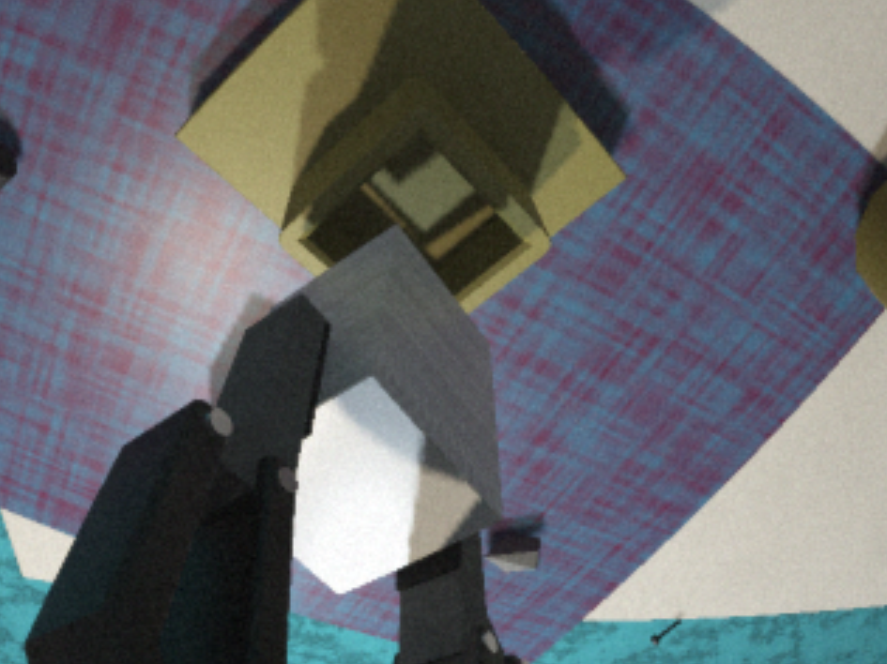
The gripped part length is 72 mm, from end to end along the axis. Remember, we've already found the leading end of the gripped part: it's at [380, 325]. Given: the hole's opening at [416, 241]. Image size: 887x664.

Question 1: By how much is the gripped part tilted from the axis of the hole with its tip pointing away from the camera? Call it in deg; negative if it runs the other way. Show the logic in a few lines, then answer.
If it were straight, the gripped part would be seen about 32° from end-on
It's seen about 30° from end-on
Its back end leans 32 - 30 = 2° toward the camera, so its tip points away from the camera
=> 2

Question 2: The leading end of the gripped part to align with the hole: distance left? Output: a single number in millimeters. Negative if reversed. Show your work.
Tip at [380, 325], hole at [416, 241]
Gap along the axis ≈ 25.8 mm
Pushed straight in, it lands at [379, 280]
Its miss has a component of 38.1 px left
Scale that way ≈ 3.26 px/mm
Offset = 38.1 / 3.26 = 11.7 mm
=> -11.7

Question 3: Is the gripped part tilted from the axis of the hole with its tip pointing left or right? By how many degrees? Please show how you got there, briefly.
Tip at [380, 325]
50 mm back along its center line: [362, 434]
If it were straight, that would be at [381, 442]
The difference has a component of 18.1 px left
At about 4.37 px/mm, that's 18.1 / 4.37 = 4.1 mm
Its back end leans asin(4.1 / 50) = 5° that way, so its tip points right
=> 5° right

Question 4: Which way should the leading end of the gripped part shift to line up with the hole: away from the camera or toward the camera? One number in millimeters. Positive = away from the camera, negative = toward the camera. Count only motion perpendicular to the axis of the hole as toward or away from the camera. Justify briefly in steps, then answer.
Tip at [380, 325], hole at [416, 241]
Gap along the axis ≈ 25.8 mm
Pushed straight in, it lands at [379, 280]
Its miss has a component of 37.4 px away from the camera
Scale that way ≈ 2.87 px/mm
Offset = 37.4 / 2.87 = 13.0 mm
=> -13.0

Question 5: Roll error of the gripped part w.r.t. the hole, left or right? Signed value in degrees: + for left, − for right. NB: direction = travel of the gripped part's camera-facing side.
-7

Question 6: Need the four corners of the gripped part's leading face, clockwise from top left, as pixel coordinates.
[270, 307], [397, 222], [489, 342], [366, 413]

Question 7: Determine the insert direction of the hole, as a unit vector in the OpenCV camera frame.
[-0.06, -0.58, 0.81]

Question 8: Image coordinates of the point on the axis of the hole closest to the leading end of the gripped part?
[420, 282]
